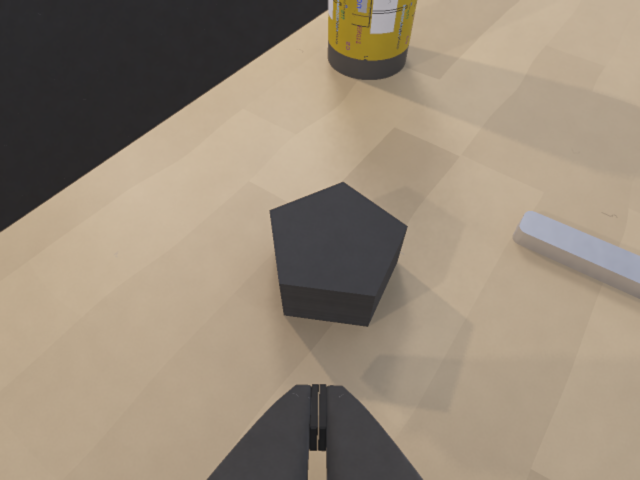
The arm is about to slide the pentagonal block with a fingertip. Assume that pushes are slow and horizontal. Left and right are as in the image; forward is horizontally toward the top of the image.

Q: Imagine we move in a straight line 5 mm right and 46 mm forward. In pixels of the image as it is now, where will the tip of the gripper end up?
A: (330, 280)

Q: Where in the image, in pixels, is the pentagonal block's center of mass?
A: (333, 254)

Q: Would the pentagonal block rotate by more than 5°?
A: No.

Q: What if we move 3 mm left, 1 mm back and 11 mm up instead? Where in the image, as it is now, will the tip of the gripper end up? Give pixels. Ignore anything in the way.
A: (309, 386)

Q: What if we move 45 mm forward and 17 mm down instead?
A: (319, 301)

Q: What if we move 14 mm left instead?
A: (280, 393)

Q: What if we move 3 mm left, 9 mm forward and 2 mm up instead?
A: (311, 367)
